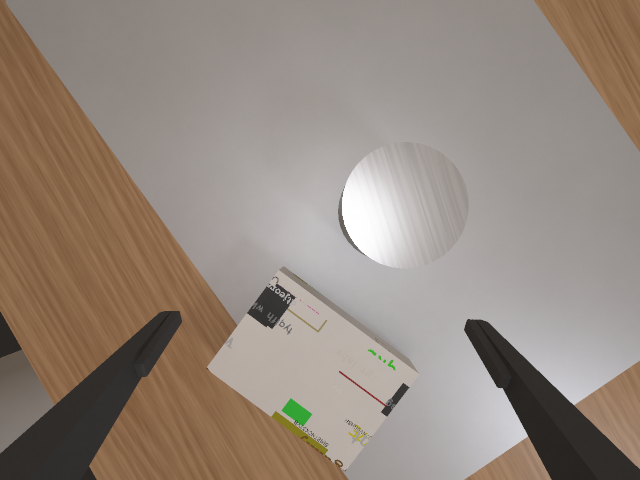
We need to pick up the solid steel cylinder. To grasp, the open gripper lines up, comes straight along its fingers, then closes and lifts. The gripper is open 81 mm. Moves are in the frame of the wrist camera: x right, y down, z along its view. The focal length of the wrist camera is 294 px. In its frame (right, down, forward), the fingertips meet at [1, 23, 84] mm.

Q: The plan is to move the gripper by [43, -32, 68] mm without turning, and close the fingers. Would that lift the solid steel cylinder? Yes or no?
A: Yes

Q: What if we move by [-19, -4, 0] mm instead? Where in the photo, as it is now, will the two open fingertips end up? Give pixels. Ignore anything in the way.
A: [114, 303] and [396, 311]

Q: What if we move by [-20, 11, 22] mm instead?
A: [154, 331] and [378, 338]
